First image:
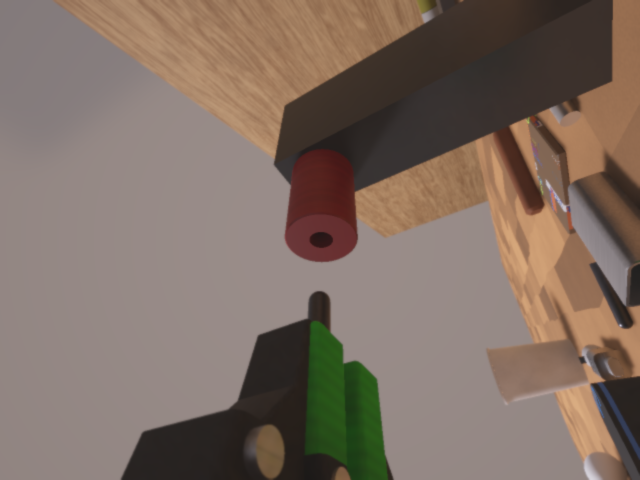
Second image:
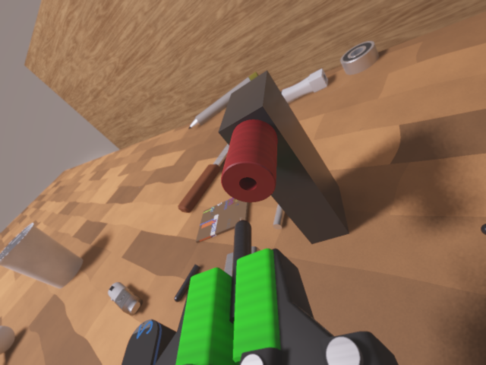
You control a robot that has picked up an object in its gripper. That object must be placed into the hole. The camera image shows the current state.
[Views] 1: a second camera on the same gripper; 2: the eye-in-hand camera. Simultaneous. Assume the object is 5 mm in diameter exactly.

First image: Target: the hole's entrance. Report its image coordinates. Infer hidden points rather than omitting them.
[321, 240]

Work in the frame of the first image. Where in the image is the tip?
[319, 293]

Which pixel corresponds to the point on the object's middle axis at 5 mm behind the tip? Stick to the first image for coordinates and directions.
[319, 311]

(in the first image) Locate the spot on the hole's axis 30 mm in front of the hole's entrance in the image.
[318, 348]

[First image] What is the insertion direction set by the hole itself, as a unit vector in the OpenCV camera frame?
[0.02, -0.74, 0.68]

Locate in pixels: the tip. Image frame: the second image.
[243, 221]

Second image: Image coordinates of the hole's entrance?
[248, 184]

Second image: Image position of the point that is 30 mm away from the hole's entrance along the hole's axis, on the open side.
[236, 261]

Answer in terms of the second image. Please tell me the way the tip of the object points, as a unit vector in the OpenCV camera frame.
[0.02, -0.67, 0.74]

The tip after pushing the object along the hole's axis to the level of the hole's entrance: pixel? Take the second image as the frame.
[248, 184]

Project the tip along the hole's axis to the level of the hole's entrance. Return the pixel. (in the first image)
[321, 239]

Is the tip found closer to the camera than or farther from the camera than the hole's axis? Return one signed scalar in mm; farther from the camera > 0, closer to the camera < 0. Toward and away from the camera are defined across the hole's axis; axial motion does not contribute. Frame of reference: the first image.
-0.2

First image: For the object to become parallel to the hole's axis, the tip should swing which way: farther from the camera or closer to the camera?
closer

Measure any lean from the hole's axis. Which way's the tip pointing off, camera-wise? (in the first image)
Away from the camera.
